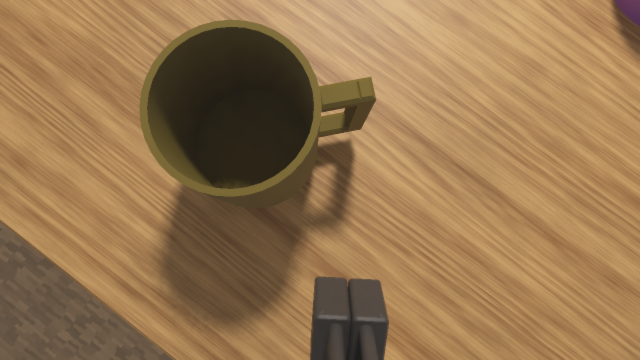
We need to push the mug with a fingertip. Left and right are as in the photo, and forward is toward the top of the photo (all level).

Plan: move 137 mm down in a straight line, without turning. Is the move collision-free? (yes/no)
yes
